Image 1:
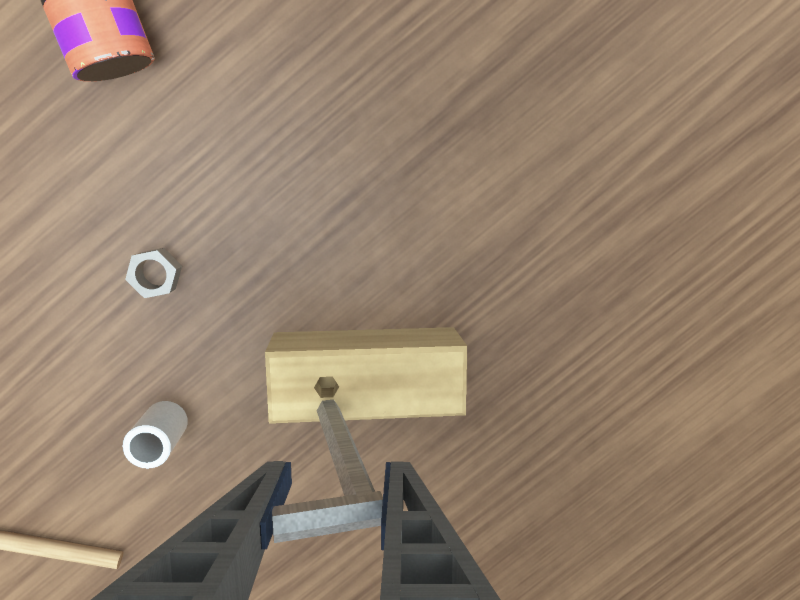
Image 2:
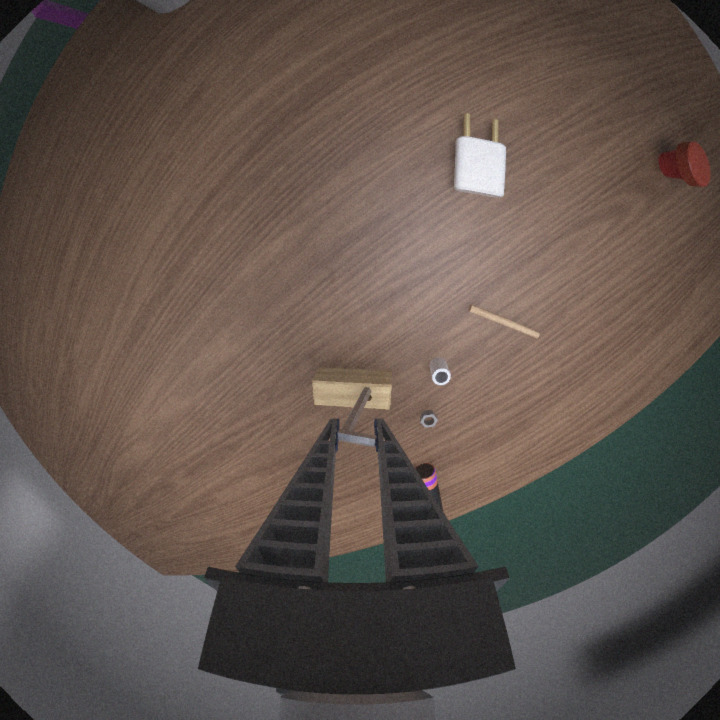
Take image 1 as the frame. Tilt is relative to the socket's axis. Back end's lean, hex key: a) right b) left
a
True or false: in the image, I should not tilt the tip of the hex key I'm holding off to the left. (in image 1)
True
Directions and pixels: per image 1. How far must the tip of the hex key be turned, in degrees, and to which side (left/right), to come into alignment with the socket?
10 degrees, right
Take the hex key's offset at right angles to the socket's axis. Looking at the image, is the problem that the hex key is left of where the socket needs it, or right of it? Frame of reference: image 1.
It's right of it.
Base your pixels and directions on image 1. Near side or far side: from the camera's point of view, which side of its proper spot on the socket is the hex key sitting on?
Far side
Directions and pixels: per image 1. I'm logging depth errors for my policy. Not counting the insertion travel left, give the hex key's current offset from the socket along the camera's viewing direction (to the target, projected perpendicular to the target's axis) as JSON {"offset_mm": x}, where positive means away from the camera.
{"offset_mm": 6}
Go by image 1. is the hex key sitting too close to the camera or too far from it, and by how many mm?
too far from the camera, 6 mm
